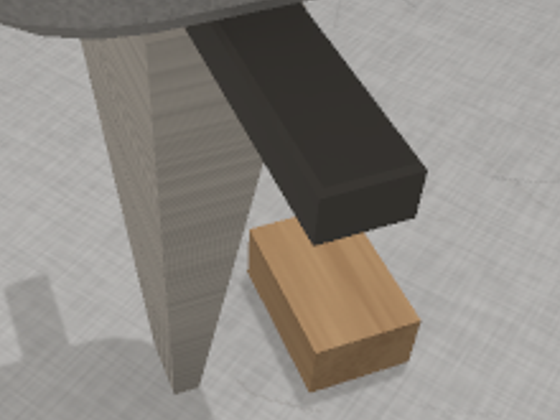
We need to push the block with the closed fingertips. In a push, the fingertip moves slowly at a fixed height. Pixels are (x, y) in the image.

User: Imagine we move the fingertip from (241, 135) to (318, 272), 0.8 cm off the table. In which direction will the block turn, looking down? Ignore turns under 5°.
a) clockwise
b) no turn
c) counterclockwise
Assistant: b
